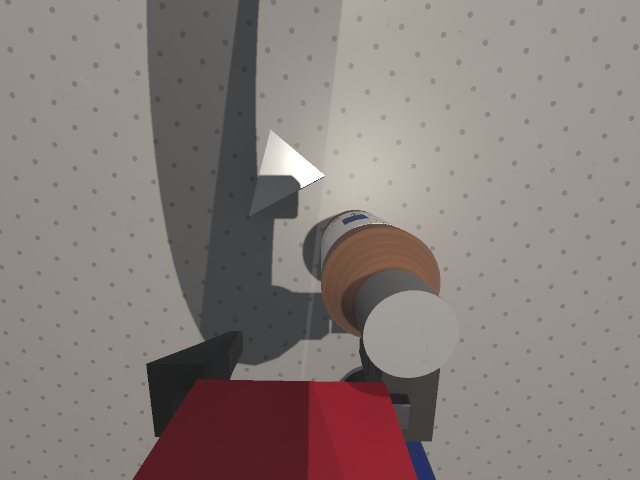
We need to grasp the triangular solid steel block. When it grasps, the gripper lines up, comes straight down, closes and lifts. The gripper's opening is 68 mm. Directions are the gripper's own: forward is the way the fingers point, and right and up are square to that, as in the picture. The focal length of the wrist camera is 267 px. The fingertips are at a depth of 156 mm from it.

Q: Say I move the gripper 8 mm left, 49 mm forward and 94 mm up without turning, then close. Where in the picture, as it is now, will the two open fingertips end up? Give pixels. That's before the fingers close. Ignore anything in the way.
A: (246, 179) and (344, 180)

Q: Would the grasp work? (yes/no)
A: yes

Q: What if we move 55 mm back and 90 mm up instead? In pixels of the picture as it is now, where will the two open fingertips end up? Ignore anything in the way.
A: (182, 178) and (396, 182)

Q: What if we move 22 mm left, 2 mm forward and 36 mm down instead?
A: (210, 391) and (320, 392)
